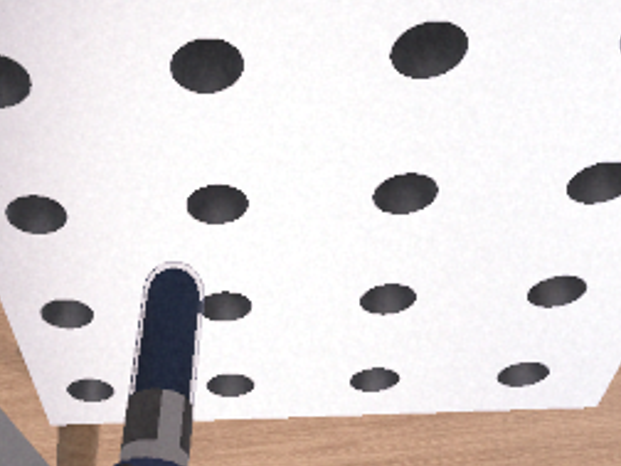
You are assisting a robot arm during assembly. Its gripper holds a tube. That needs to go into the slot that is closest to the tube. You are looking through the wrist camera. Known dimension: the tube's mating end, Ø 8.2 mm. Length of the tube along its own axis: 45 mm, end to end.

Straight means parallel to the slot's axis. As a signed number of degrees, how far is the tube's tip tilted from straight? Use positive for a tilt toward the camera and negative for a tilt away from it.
-4°

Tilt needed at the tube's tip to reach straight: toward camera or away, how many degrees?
Toward, 4°

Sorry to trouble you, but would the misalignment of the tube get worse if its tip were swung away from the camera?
Yes

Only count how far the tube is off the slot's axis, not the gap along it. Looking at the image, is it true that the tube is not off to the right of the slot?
Yes

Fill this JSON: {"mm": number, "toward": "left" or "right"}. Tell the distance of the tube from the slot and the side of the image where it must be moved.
{"mm": 4.4, "toward": "right"}

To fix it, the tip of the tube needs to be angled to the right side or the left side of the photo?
It needs to be angled to the left side.

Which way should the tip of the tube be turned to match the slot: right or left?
Left

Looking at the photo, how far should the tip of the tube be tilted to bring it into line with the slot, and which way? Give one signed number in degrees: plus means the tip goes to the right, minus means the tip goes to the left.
-5°

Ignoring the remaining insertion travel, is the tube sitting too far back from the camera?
Yes.
